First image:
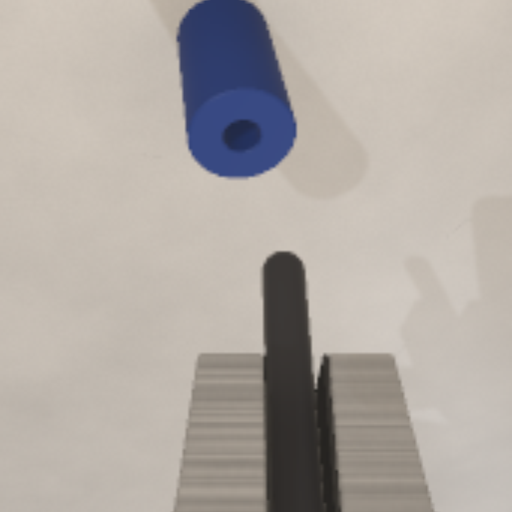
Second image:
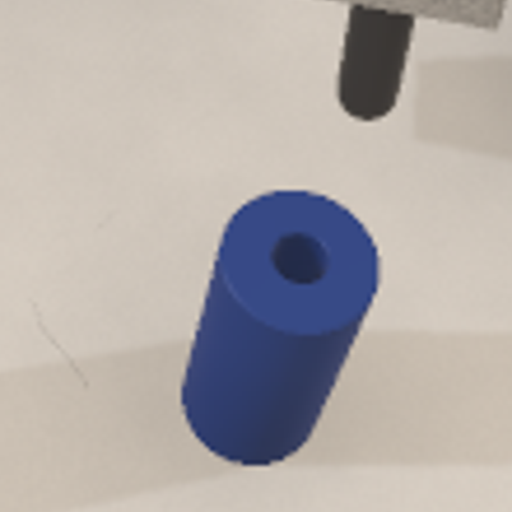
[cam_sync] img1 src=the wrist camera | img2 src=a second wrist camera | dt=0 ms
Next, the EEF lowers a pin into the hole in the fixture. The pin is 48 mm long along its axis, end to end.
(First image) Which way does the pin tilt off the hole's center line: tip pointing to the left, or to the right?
Right
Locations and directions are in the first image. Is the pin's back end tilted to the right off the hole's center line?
No
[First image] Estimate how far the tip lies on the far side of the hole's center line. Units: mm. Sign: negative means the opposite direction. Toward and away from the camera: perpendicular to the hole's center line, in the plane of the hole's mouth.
-1
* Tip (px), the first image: [282, 255]
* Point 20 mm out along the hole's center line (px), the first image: [256, 208]
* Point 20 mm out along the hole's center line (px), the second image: [335, 160]
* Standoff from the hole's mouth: 32 mm
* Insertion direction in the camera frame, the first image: [-0.11, -0.66, 0.75]
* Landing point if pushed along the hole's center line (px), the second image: [302, 276]
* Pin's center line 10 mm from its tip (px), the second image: [377, 37]
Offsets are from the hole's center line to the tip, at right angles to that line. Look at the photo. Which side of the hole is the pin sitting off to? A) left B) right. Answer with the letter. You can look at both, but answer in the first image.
B
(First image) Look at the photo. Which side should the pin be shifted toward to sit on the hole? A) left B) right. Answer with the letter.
A
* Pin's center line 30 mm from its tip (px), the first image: [293, 446]
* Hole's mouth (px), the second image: [301, 257]
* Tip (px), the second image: [363, 111]
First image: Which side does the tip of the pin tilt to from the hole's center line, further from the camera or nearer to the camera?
Nearer
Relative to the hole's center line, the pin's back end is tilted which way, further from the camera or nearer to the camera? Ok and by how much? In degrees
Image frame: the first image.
Further, 6 degrees
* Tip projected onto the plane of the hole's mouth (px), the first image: [255, 131]
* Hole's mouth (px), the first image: [242, 136]
